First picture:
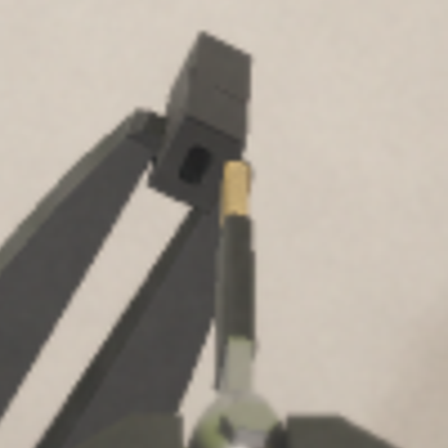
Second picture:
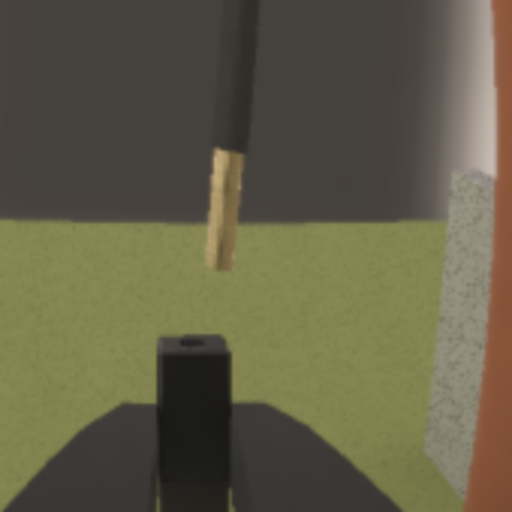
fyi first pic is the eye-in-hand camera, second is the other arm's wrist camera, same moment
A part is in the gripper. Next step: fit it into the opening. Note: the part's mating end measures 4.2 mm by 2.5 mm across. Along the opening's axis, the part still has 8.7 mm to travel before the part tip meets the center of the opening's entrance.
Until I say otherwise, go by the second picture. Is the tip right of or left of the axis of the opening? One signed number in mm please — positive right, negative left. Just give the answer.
3.2
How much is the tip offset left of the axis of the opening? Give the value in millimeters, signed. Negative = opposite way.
-3.2
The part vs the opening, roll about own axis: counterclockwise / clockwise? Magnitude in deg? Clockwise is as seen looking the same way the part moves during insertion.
Can't tell exactly from this view: somewhere between 5.0 degrees counterclockwise and 36.0 degrees counterclockwise. I'd look again from closer, or from another side.
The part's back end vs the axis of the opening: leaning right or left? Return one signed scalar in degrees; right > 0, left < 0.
4.9
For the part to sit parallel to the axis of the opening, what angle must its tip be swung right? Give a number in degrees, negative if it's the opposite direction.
4.9
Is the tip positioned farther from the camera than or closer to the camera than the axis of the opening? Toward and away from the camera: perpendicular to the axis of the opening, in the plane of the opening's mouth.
Farther
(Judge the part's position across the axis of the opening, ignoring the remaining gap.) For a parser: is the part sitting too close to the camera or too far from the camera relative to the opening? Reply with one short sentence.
It is too far from the camera.
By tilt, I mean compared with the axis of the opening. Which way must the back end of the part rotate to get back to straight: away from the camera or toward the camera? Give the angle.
Away from the camera, 5.2°
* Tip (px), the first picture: (234, 177)
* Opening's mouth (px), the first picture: (196, 166)
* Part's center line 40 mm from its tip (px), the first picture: (235, 384)
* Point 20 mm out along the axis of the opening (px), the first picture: (185, 229)
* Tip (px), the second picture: (219, 267)
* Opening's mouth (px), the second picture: (192, 342)
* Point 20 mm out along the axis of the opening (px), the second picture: (192, 176)
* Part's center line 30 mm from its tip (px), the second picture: (239, 21)
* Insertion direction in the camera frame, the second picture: [0.00, 0.99, -0.11]
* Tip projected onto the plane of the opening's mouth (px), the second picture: (219, 336)
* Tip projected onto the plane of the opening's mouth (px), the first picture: (237, 152)
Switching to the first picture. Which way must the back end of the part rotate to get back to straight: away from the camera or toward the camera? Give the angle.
Toward the camera, 6.7°
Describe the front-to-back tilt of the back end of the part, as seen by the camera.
Leaning away from the camera
